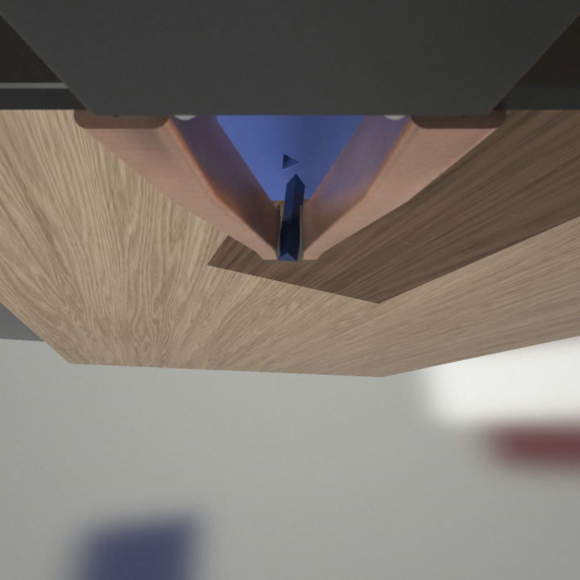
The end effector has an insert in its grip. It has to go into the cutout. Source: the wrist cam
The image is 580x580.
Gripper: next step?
Tilt the insert's tail end 7 deg right and 3 deg towards the camera, pivoting on its tip. Roll it 26 deg counterclockwise, as seen from its tail end. Move the insert 4 mm left and 7 mm towards the camera. Then guide it straight in.
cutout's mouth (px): [288, 162]
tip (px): [295, 180]
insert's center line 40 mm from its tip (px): [289, 241]
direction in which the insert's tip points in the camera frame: [0.10, -0.93, 0.35]
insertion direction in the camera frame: [-0.02, -0.92, 0.40]
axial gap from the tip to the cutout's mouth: 7 mm
